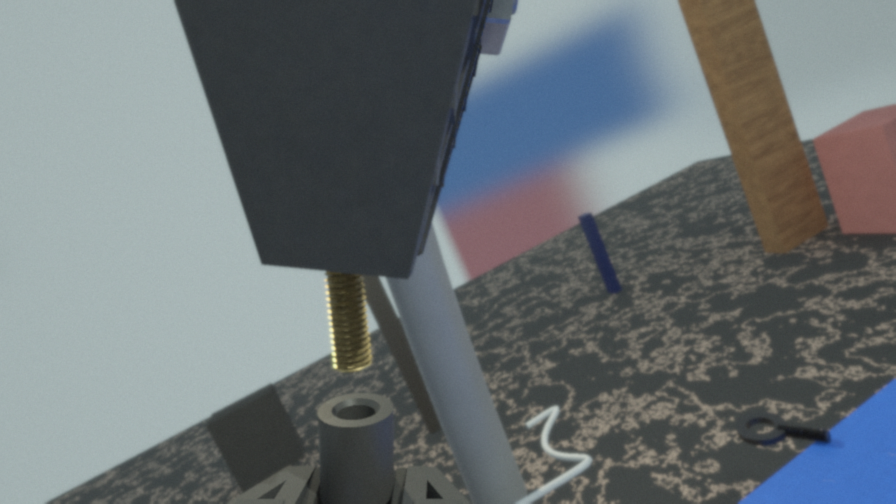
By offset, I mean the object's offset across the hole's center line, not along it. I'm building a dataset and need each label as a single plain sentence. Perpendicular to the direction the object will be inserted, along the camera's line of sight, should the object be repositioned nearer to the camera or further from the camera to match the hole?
It should be repositioned further from the camera.
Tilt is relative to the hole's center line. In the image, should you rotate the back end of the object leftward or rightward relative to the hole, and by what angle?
Rightward, 4°
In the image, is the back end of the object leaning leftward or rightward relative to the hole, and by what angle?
Leftward, 4°
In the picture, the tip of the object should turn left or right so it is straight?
left
